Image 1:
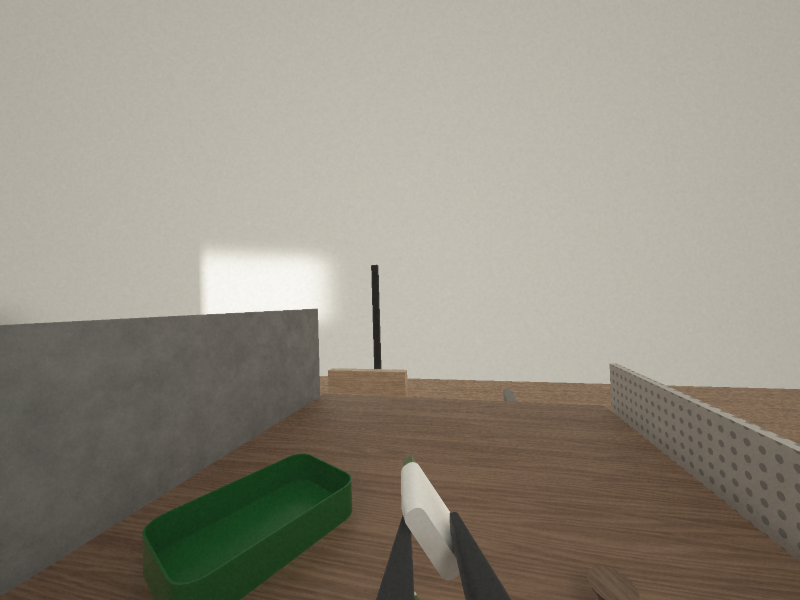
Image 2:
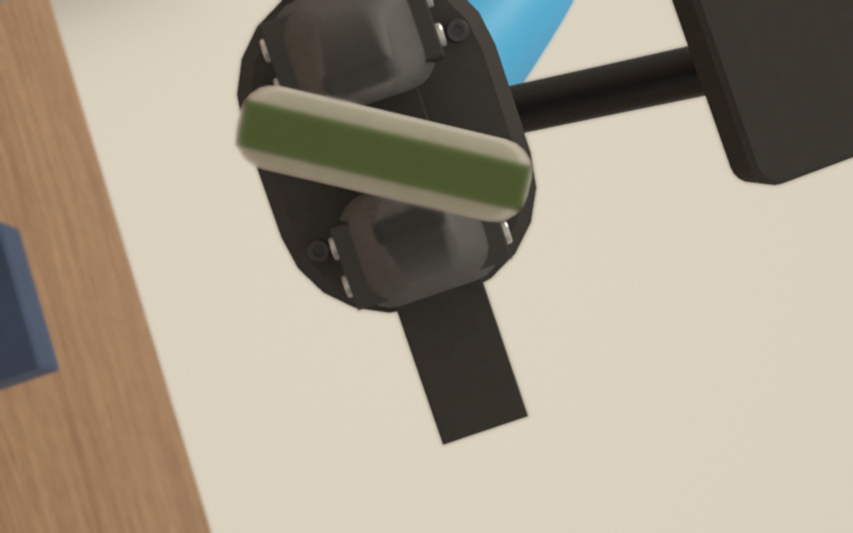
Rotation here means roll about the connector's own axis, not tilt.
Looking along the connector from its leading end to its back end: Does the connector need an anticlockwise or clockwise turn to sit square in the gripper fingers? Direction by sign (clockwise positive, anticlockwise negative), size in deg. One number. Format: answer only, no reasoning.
-32

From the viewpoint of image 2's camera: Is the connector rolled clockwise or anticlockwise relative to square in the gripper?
Clockwise

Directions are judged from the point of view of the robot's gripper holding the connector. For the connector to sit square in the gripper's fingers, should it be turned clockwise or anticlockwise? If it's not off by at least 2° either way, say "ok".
Clockwise
